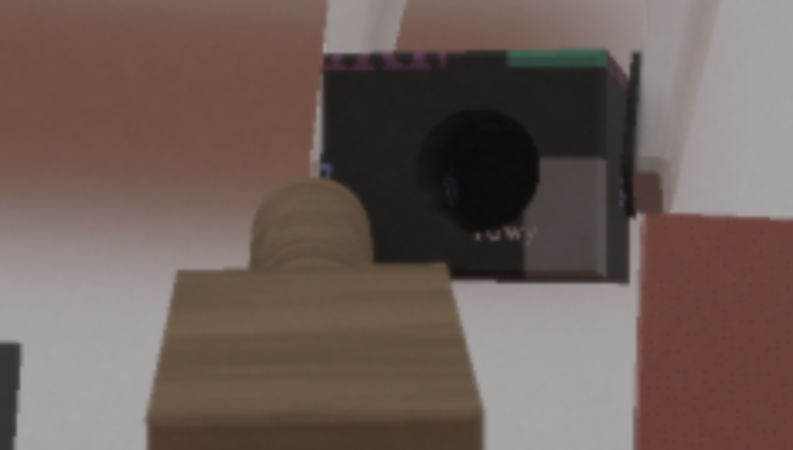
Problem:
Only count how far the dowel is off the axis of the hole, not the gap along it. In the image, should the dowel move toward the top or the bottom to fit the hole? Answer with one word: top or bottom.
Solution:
top
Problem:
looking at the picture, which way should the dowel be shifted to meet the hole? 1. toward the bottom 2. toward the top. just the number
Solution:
2
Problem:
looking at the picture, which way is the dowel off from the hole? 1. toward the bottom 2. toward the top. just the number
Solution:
1
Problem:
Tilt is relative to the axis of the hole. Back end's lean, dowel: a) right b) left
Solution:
a
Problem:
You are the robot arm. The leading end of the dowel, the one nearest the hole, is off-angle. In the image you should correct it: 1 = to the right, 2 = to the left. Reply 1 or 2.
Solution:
1
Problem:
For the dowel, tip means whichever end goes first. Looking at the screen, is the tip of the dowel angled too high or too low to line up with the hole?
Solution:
Too high
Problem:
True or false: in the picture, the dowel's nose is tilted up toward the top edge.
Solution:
True
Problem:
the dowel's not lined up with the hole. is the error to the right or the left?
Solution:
to the left
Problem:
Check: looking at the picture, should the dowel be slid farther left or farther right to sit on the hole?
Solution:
Farther right
